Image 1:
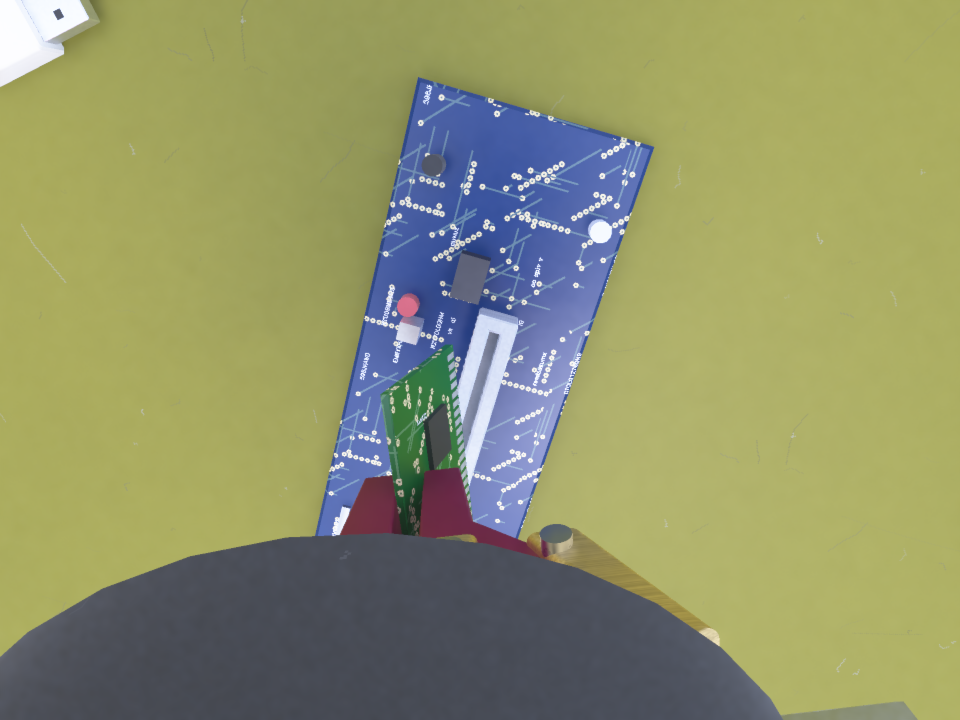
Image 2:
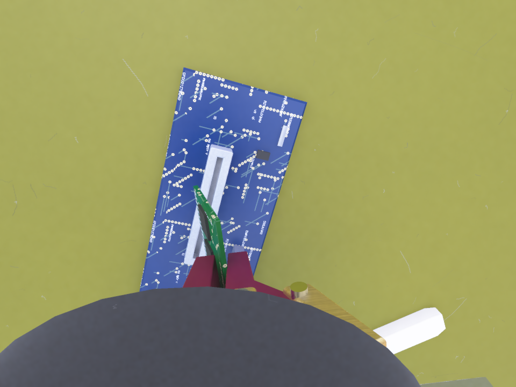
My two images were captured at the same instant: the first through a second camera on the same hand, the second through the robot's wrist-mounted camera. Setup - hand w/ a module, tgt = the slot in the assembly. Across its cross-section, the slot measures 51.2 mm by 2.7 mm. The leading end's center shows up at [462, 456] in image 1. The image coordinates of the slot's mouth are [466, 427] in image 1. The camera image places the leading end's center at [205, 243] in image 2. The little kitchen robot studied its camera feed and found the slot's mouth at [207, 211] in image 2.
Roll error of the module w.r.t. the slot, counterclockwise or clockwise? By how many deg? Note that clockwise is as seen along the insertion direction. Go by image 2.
Counterclockwise, 22°
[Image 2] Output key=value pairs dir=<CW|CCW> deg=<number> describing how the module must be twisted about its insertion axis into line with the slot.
dir=CW deg=22
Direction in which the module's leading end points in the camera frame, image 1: [0.29, -0.28, 0.92]
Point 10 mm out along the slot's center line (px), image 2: [207, 220]
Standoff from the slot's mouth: 23 mm
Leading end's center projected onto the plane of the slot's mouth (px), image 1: [469, 413]
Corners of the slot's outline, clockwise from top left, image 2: [217, 157], [223, 158], [198, 259], [192, 258]
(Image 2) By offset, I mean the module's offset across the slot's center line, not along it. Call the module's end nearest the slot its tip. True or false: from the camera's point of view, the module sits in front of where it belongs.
False
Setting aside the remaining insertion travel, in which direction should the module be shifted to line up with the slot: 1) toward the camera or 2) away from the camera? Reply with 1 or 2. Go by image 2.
1
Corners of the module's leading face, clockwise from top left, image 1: [445, 346], [453, 346], [477, 556], [470, 556]
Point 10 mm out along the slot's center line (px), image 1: [463, 445]
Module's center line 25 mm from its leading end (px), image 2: [223, 278]
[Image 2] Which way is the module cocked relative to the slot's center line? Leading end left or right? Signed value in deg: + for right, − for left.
-14
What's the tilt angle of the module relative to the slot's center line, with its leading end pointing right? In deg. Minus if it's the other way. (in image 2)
-14
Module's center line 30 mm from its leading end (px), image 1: [408, 528]
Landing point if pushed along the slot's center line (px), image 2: [206, 219]
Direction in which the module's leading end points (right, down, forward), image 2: [-0.36, -0.35, 0.86]
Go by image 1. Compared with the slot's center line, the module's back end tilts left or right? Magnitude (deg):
Left, 14°
